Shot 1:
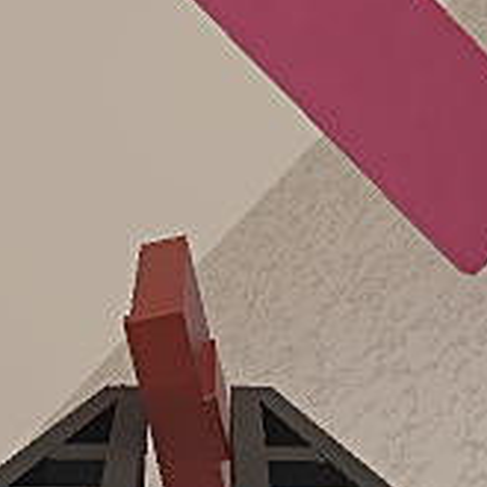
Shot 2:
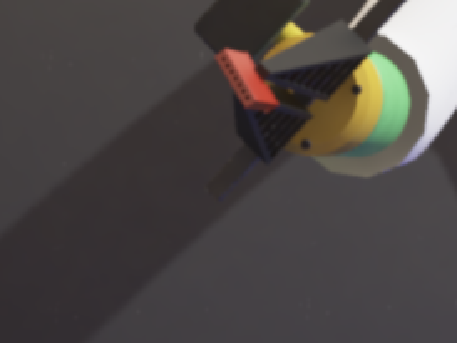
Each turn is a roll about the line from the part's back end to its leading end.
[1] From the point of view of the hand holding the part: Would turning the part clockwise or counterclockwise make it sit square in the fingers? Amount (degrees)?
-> clockwise, 13.4°
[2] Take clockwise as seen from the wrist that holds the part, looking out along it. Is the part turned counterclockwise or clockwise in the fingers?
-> counterclockwise
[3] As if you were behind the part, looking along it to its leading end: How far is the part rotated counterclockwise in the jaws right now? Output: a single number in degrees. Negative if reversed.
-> +13.4
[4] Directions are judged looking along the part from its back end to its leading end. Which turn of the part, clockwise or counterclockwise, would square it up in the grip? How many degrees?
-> clockwise, 13.4°
